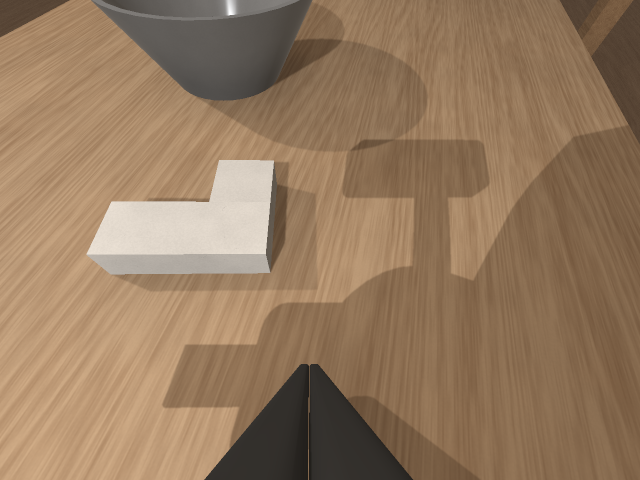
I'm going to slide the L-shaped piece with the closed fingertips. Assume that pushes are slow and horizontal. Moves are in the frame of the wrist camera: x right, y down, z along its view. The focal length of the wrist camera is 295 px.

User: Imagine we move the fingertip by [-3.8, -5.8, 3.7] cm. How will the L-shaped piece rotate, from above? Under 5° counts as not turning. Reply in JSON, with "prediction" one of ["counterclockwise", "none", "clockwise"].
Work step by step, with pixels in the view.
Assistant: The push goes from [309, 371] to [231, 214].
In the view, it goes mostly up.
The center of mass is at [208, 223]. Projected to the push's height, it's at [205, 217].
The push's line passes right of the center of mass.
Pushing up, right of the center of mass, turns it counterclockwise.
Answer: {"prediction": "counterclockwise"}

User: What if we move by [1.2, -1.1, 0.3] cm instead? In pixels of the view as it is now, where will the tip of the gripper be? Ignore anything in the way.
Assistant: [342, 336]

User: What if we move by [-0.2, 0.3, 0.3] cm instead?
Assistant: [304, 377]

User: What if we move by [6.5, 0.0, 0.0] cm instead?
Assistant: [494, 371]

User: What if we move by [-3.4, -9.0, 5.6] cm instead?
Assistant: [249, 158]

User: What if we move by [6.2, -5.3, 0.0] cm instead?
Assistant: [484, 222]
